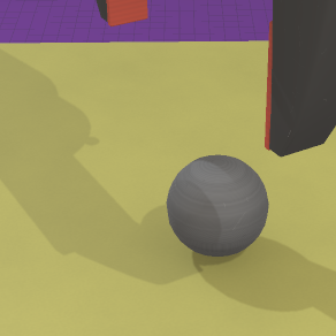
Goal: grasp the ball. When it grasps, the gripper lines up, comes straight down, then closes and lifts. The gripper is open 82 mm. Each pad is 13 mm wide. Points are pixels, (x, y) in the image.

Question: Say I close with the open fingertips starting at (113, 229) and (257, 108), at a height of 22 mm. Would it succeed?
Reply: No.
